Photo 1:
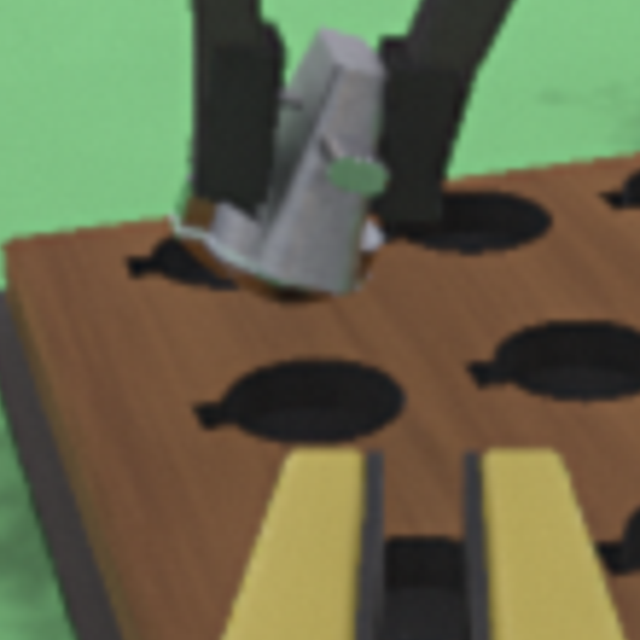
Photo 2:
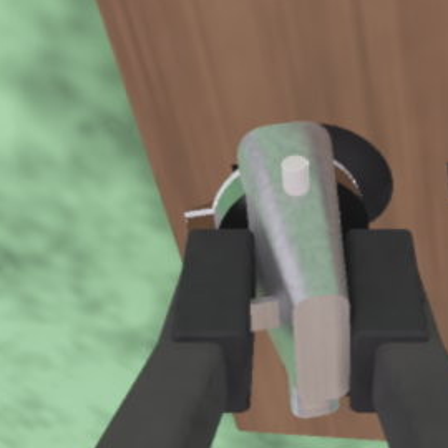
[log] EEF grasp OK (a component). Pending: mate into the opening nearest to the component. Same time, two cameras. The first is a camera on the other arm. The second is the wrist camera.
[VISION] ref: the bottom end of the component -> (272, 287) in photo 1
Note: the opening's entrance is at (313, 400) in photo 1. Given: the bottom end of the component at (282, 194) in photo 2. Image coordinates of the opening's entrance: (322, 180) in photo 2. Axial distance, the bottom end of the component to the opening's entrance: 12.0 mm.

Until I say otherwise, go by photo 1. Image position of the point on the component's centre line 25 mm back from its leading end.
(339, 91)
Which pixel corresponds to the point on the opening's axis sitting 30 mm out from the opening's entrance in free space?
(306, 166)
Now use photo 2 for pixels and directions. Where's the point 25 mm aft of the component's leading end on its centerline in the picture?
(314, 320)
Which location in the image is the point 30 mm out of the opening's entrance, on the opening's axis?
(284, 327)
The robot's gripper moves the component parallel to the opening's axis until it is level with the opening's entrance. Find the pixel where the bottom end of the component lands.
(297, 143)
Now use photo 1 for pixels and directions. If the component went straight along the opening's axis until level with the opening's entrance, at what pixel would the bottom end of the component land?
(275, 376)
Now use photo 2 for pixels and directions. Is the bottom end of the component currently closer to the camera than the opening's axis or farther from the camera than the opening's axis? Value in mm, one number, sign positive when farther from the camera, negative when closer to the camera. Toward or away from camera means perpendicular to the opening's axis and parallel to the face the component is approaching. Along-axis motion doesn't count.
-5.8
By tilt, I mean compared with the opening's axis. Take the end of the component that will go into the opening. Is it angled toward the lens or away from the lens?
Away from the lens
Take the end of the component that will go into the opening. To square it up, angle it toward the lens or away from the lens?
Toward the lens
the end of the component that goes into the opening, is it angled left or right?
left
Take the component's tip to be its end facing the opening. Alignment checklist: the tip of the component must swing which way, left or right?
right
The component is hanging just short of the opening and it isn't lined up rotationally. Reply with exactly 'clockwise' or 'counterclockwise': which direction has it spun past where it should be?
clockwise
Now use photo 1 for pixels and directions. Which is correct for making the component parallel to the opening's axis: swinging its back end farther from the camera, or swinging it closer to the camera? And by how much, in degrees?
Closer, 6°
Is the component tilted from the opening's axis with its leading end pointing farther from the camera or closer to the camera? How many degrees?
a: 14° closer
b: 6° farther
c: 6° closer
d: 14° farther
c
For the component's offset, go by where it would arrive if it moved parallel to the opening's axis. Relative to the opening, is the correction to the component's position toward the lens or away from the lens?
Toward the lens
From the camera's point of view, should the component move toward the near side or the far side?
Toward the near side.
